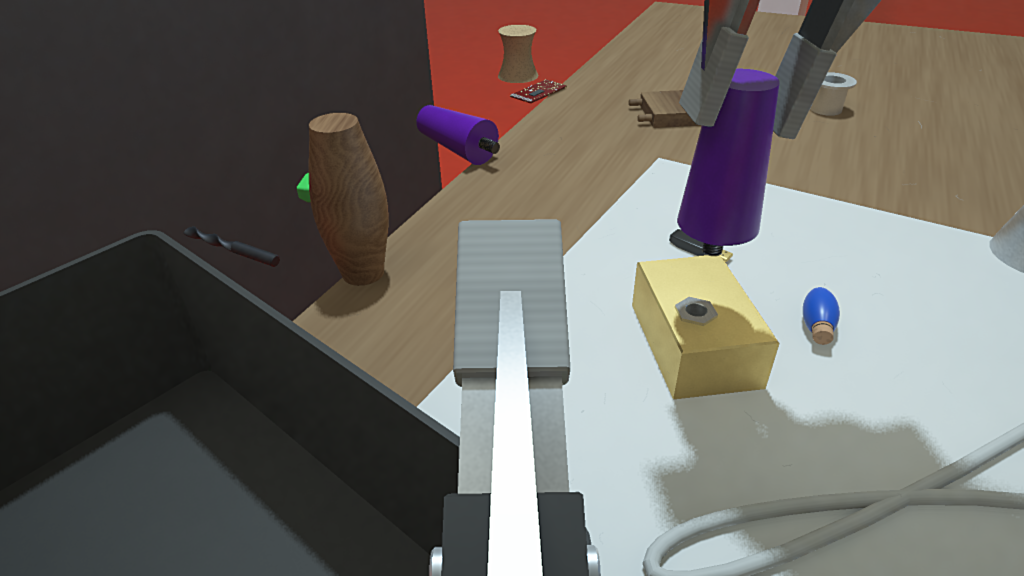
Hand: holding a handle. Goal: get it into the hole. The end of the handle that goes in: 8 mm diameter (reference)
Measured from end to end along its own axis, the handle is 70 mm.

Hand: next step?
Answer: Shift the handle 1.7 mm left and 4.7 mm towards the camera. Then slide it straight in.
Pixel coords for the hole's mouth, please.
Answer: [696, 309]
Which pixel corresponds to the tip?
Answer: [712, 251]
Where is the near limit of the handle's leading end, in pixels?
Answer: [711, 256]
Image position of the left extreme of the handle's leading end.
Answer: [702, 249]
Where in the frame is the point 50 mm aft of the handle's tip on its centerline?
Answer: [735, 134]
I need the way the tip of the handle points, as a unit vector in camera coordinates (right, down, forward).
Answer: [0.02, 0.79, 0.61]
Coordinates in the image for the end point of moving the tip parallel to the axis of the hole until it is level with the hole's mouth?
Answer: [701, 303]
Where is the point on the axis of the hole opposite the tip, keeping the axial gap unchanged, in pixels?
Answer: [706, 257]
